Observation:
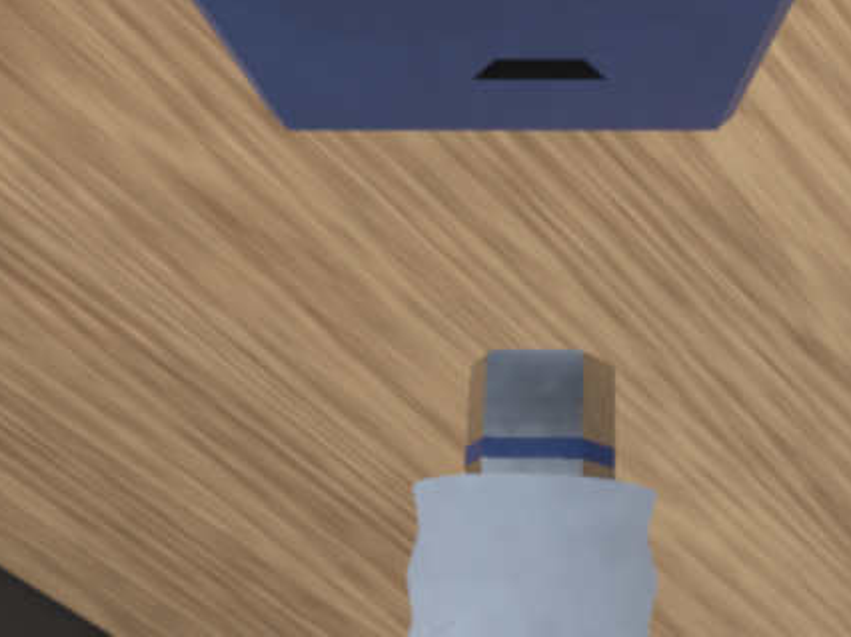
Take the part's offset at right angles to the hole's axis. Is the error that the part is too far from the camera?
No

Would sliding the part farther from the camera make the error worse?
No

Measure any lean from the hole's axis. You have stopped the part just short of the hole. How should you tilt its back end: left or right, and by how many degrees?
Right, 2°

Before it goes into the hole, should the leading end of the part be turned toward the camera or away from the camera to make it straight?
toward

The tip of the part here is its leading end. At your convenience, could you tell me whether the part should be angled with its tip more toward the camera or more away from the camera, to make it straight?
Toward

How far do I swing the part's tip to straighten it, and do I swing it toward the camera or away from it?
7°, toward the camera
